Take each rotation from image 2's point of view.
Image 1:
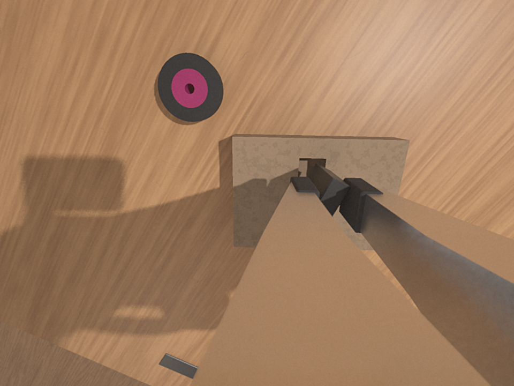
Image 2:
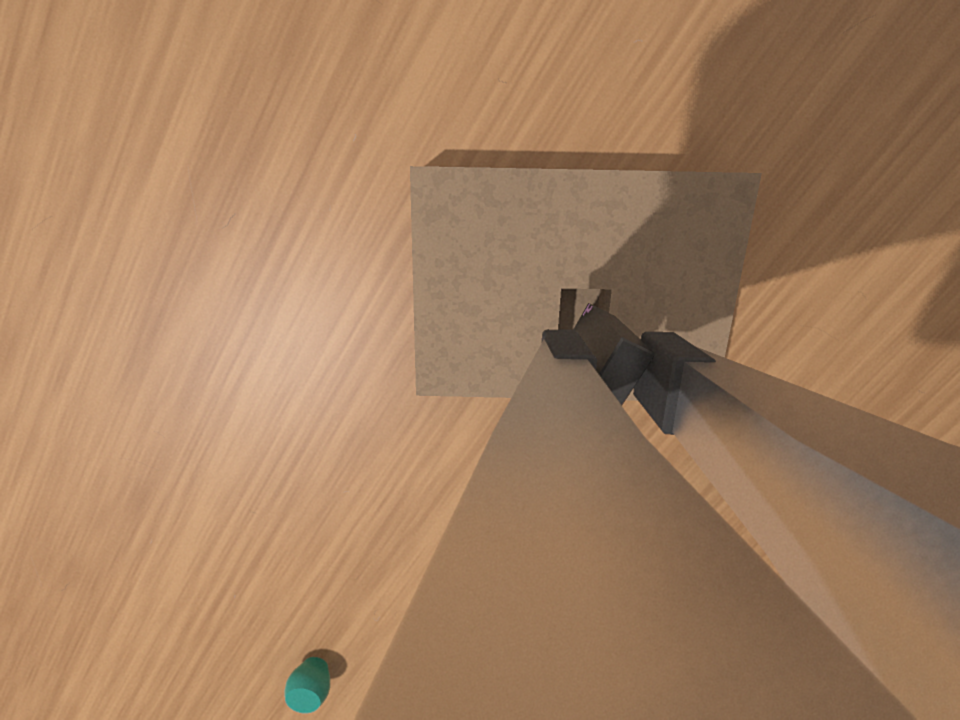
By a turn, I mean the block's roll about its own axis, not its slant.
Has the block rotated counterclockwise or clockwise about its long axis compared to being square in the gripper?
Clockwise
